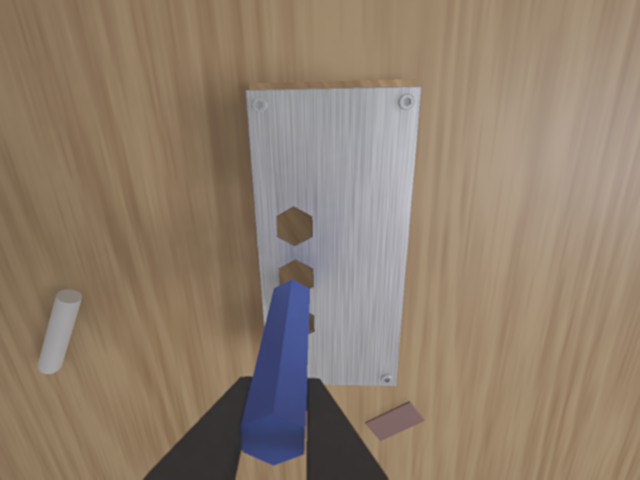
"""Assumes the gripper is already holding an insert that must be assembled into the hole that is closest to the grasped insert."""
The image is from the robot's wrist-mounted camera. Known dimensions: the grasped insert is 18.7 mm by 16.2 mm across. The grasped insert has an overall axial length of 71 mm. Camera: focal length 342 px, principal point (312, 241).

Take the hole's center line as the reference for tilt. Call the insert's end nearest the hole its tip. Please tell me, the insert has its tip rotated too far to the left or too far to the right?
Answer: Too far to the left.
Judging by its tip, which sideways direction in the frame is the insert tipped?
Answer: Left
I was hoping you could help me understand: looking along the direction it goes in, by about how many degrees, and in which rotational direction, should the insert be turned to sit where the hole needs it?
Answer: 3° counterclockwise
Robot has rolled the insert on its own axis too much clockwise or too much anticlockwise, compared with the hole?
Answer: clockwise
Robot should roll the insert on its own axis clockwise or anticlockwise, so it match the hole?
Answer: anticlockwise
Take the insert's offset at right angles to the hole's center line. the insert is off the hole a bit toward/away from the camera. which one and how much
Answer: away, 5 mm
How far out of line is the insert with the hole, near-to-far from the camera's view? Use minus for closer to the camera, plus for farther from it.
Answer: +5 mm
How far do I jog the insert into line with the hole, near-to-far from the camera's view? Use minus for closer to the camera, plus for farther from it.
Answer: -5 mm
